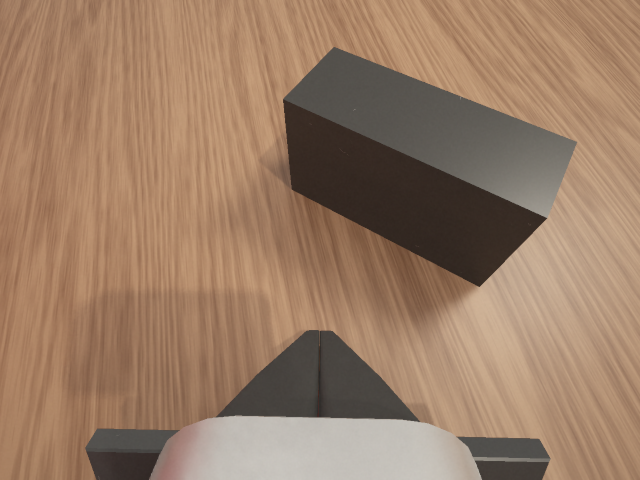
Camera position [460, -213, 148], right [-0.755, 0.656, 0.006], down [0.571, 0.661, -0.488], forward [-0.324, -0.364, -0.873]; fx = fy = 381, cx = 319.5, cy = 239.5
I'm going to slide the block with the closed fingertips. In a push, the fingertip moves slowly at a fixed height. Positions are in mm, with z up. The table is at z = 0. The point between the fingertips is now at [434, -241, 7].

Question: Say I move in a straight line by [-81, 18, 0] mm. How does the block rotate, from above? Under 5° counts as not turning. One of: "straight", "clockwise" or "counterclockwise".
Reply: counterclockwise

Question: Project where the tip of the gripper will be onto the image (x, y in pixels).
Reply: [492, 241]

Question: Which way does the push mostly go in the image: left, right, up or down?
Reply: right

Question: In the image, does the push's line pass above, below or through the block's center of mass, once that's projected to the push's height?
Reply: Below it

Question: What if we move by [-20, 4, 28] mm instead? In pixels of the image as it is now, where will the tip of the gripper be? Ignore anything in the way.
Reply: [375, 279]

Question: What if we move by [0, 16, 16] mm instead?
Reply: [353, 357]

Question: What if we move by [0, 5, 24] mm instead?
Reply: [329, 324]

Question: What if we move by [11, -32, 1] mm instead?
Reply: [245, 288]
